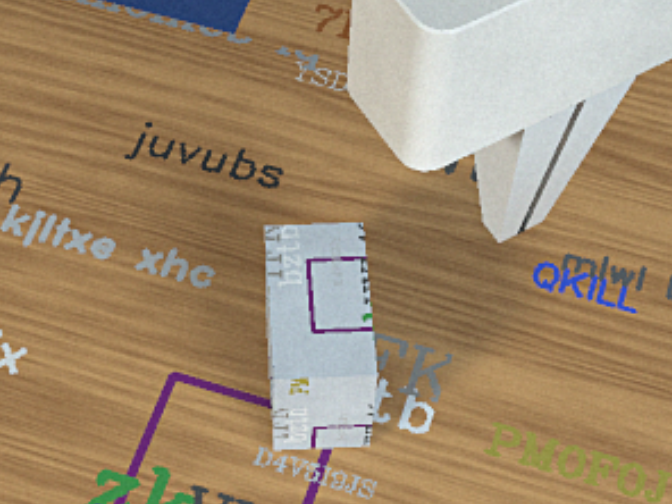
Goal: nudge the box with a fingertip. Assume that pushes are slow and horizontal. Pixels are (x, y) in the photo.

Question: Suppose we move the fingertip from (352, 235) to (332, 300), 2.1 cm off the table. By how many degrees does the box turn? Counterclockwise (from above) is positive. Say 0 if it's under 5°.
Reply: 0
